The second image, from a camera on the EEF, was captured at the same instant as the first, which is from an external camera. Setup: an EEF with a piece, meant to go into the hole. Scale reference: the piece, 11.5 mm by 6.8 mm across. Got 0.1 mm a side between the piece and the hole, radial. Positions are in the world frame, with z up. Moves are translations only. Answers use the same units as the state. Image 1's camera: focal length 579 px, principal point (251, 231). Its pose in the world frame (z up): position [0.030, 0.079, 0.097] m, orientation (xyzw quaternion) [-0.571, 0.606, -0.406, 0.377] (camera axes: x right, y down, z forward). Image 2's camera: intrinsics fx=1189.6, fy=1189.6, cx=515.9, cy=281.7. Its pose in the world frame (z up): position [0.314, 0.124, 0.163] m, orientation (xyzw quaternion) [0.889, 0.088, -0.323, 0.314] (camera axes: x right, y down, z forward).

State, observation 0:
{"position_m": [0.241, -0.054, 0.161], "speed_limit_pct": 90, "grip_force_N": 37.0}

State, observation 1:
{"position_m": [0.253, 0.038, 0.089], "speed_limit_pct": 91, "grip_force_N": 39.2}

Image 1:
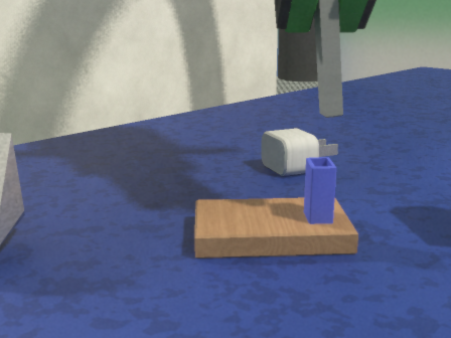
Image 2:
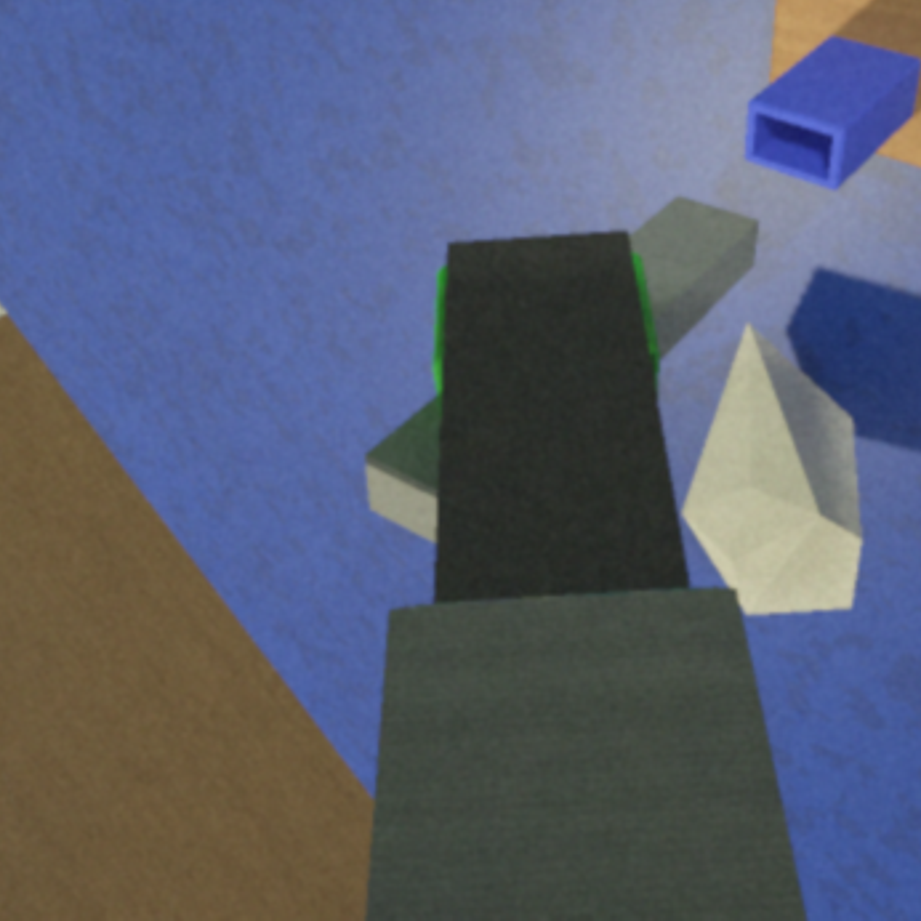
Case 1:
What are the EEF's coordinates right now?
[0.253, 0.038, 0.089]

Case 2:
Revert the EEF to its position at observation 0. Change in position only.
[-0.012, -0.092, 0.072]
